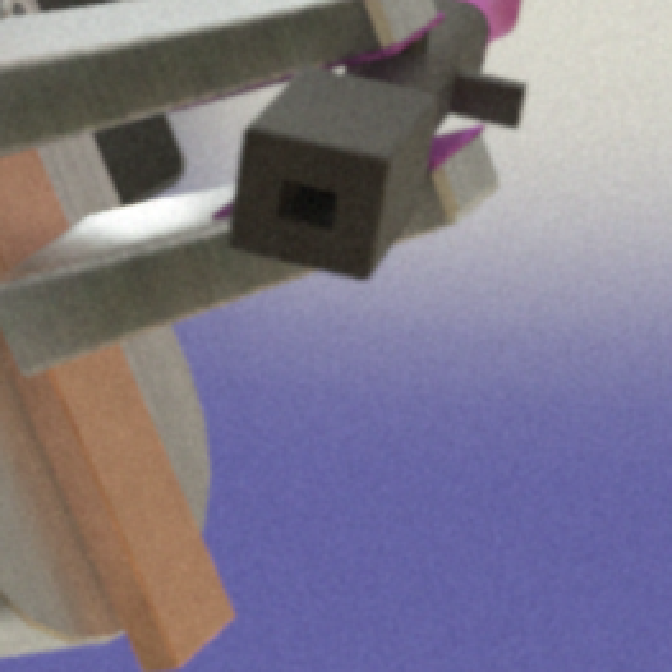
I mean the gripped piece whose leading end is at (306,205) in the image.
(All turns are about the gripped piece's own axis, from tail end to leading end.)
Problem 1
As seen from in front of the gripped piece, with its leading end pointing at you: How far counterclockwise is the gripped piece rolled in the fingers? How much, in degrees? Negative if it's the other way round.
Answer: -31

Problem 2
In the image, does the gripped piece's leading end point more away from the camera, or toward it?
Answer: toward

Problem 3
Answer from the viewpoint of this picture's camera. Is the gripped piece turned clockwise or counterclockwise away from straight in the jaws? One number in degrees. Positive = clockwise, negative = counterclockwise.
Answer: 31
